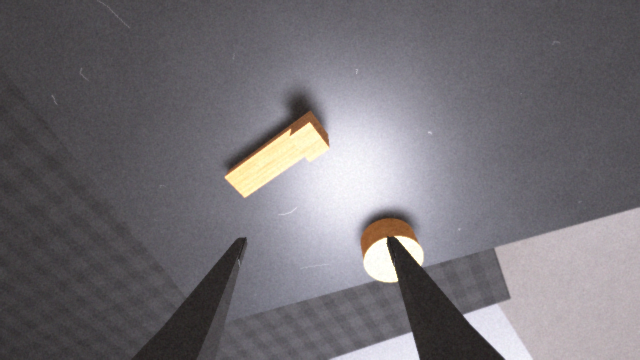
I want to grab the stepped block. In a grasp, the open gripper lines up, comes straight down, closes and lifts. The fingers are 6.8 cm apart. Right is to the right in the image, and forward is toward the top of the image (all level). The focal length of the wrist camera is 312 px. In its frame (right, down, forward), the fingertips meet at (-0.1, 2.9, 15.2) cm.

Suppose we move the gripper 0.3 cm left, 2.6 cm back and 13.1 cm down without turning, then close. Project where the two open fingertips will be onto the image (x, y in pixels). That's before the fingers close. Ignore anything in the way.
(275, 171) and (351, 171)

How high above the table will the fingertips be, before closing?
2.4 cm

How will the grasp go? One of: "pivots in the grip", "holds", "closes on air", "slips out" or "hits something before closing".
closes on air
